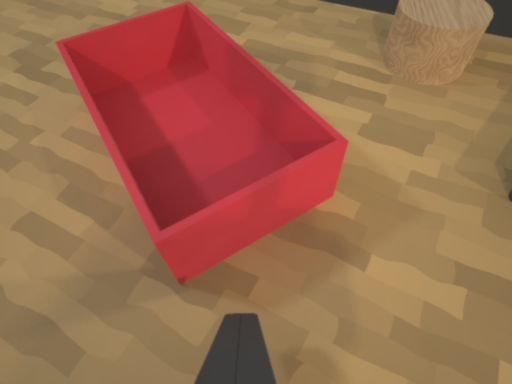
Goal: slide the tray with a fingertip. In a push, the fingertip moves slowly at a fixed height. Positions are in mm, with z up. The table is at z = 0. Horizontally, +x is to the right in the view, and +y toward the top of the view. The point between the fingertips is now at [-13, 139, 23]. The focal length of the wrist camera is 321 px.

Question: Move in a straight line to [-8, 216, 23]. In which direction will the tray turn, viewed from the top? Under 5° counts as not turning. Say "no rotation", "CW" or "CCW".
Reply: CCW

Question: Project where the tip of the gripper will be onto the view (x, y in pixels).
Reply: [253, 172]

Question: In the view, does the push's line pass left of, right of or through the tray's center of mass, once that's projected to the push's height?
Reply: Right of it
